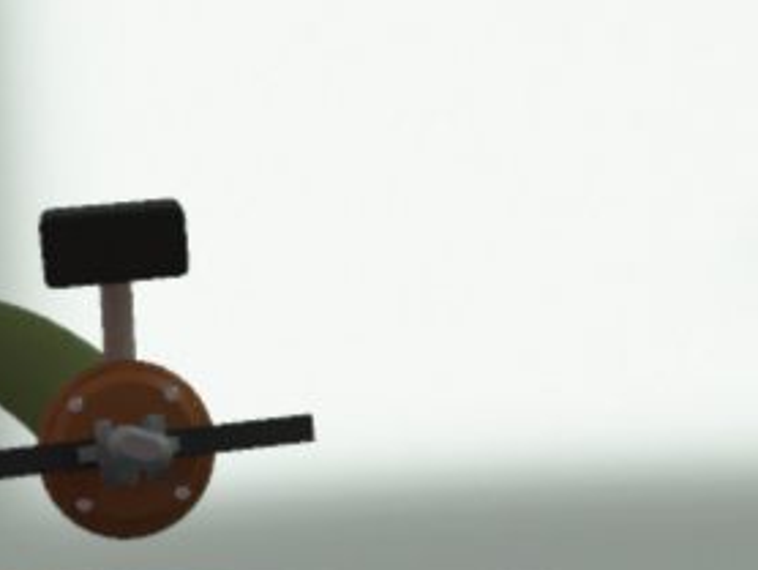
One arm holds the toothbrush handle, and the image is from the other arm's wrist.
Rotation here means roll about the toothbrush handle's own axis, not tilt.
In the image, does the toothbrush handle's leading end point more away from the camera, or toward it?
Toward
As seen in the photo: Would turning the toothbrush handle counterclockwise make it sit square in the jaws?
Yes
